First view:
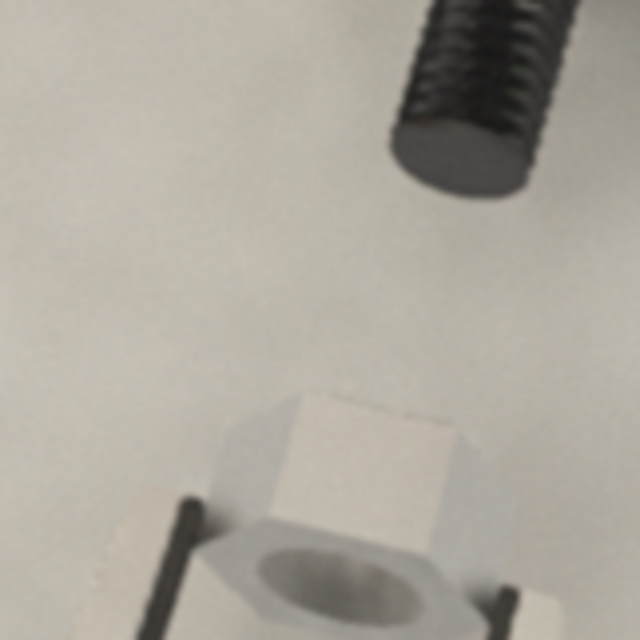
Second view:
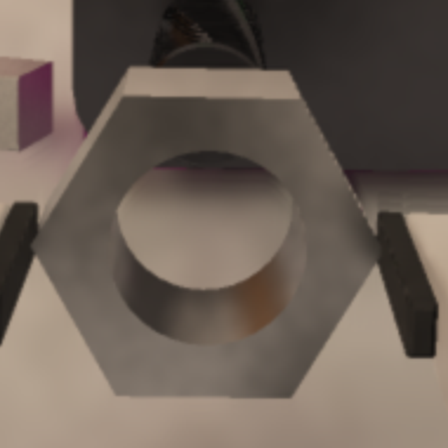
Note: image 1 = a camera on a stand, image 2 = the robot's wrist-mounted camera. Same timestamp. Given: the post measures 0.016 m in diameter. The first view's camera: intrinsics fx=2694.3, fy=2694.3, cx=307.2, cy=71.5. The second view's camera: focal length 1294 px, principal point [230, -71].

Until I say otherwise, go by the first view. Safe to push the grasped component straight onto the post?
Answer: No. Tilt the grasped component's rear end 4° away from the viewer, pivoting on its leading end. Then slide it straight on.
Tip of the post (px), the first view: [457, 165]
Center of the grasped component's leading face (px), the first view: [373, 462]
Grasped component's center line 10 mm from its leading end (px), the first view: [349, 554]
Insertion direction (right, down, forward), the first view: [0.28, -0.83, 0.48]
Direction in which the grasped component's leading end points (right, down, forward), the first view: [0.25, -0.81, 0.53]
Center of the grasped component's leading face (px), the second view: [205, 203]
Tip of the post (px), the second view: [206, 105]
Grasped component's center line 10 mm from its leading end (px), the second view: [207, 235]
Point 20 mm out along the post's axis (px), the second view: [203, 156]
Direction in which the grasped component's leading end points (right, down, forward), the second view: [-0.04, -0.07, 1.00]
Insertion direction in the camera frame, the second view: [-0.01, -0.13, 0.99]
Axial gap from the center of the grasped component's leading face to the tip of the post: 34.2 mm
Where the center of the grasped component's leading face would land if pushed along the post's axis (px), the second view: [208, 106]
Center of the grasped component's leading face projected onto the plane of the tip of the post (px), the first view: [460, 166]
